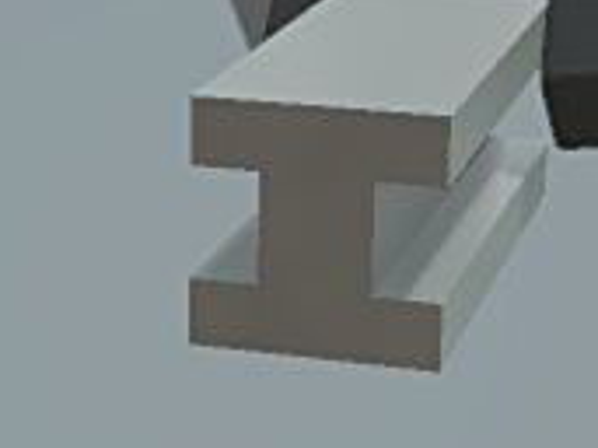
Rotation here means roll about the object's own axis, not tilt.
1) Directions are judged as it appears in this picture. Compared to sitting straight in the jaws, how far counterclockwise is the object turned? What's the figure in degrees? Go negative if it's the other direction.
-9
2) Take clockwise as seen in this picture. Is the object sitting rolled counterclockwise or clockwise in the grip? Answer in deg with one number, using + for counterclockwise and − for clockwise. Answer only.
-9
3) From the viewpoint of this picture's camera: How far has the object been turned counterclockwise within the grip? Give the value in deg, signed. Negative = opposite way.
-9
